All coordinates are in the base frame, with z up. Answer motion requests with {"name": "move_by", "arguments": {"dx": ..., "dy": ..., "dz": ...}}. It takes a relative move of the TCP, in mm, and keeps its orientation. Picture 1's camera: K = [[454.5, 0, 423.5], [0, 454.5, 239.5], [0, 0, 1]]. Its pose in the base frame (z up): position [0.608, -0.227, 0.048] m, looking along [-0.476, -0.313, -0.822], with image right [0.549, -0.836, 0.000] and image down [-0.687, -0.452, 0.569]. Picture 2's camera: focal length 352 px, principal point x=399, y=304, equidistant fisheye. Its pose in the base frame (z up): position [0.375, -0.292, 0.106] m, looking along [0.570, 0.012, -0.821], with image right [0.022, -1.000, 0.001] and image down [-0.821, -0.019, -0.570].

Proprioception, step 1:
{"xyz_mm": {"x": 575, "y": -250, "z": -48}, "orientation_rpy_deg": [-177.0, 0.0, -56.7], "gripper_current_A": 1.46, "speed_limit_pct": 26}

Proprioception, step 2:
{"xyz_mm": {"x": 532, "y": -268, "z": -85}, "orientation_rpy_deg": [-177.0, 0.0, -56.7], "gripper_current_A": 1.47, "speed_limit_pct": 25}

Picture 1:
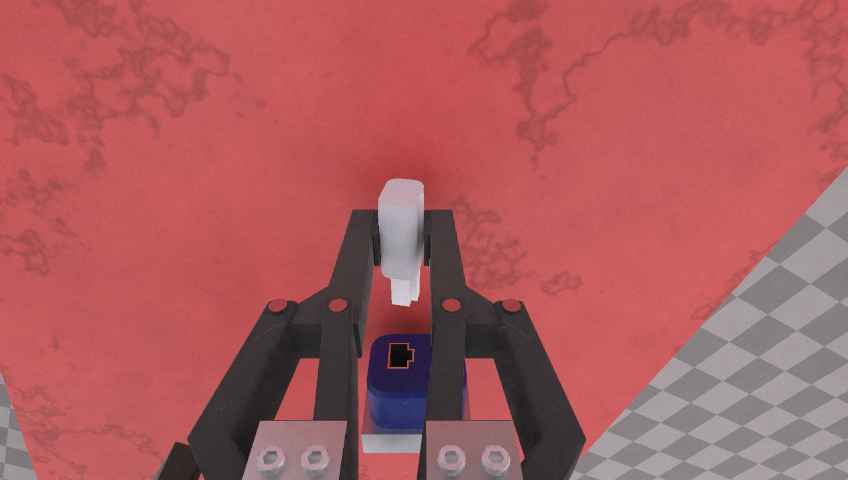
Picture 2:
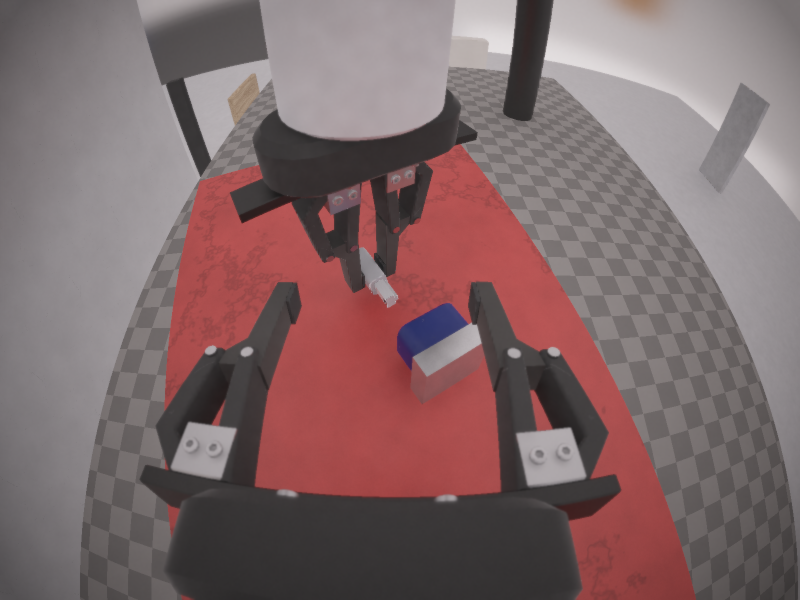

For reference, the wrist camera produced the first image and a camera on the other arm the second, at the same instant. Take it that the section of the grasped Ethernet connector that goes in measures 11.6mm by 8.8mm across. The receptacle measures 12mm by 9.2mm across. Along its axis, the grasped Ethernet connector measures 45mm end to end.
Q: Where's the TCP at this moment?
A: {"x": 532, "y": -268, "z": -85}
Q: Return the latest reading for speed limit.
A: 25%
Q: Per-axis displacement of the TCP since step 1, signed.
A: {"x": -43, "y": -18, "z": -37}
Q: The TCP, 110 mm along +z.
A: {"name": "move_by", "arguments": {"dx": 0, "dy": 0, "dz": 110}}
